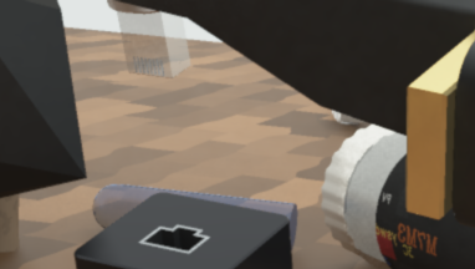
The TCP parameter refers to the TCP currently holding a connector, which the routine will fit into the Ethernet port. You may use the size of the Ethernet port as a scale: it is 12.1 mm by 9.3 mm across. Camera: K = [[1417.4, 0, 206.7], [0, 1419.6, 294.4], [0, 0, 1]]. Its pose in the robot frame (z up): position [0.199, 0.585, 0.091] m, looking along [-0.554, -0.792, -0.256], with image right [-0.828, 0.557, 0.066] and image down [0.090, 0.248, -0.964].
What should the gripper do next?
Tilt the connector's rear end 4° right and 2° to the far side, pivoting on its leading end. Twist it 2° counterclockwise, as seen from its rear end. Move the connector 1.1 mm left. Then slide it straight in.
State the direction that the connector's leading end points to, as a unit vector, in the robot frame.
[-0.34, -0.12, -0.93]
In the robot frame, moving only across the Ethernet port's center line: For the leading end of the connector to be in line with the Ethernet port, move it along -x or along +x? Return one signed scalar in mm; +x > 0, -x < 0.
0.8
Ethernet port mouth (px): [174, 239]
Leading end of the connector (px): [159, 69]
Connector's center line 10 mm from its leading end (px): [151, 24]
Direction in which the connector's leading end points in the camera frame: [0.15, 0.84, 0.52]
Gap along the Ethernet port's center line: 40.0 mm
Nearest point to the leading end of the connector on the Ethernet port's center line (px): [154, 70]
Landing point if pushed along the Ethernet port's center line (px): [179, 239]
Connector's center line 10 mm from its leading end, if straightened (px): [154, 23]
